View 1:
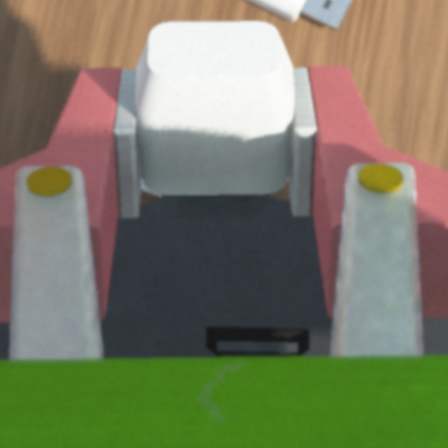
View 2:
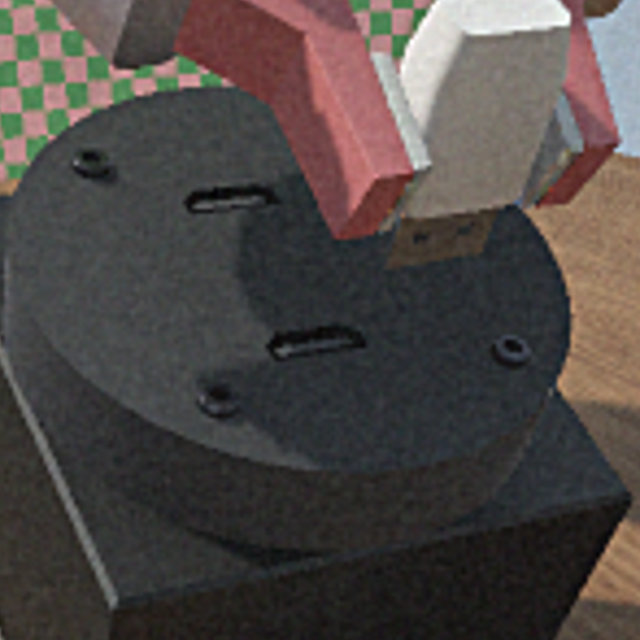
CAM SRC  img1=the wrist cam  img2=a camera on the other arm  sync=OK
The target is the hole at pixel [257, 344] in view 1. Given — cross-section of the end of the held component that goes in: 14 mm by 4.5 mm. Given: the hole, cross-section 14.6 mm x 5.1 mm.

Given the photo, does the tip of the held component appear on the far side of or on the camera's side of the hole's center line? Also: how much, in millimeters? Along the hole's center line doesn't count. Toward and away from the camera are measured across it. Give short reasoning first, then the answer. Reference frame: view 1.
View 1: tip at (215, 203), hole at (257, 344)
View 2: tip at (425, 251), hole at (315, 341)
Let g be the gap along the axis, d the offset away from view 1's camera, and s the offset to the right in view 1
s ≈ -6.1 mm
In view 1 it looks 17.4 mm out along the axis: 0.44 g + 0.9 d + 0.04 s = 17.4
In view 2 it looks 13.8 mm out along the axis: 0.77 g - 0.52 d - 0.36 s = 13.8
Solving: g = 21.3 mm, d = 9.2 mm
Final answer: far side, 9.2 mm
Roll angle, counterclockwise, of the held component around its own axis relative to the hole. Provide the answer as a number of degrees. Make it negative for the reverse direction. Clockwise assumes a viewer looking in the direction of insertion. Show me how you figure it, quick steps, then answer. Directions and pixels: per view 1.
Across its tip, its midline runs from (162, 204) to (268, 203)
Matched to the hole, that would run from (162, 202) to (268, 204)
So it's rolled about 2° counterclockwise
Final answer: 2
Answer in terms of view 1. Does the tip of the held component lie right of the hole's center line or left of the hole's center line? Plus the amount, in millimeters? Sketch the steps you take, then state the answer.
Tip at (215, 203), hole at (257, 344)
Gap along the axis ≈ 21.3 mm
Pushed straight in, it lands at (216, 284)
Its miss has a component of 42.9 px left
Scale that way ≈ 7.0 px/mm
Offset = 42.9 / 7.0 = 6.1 mm
Final answer: left, 6.1 mm
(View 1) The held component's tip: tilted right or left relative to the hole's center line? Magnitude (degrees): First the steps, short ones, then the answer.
Tip at (215, 203)
30 mm back along its center line: (214, 54)
If it were straight, that would be at (214, 54)
The difference has a component of 0.0 px right
At about 9.01 px/mm, that's 0.0 / 9.01 = 0.0 mm
Its tail end leans asin(0.0 / 30) = 0° that way
Final answer: 0°
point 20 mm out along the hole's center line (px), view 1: (261, 271)
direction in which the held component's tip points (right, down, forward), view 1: [0.00, 0.66, 0.75]
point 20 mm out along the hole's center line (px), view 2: (348, 217)
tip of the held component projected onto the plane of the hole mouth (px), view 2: (382, 381)
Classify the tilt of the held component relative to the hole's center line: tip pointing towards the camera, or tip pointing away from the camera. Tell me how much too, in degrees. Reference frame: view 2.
0°
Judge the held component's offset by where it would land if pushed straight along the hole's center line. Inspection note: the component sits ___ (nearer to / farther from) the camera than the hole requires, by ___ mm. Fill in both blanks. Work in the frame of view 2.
Nearer to, 3.8 mm
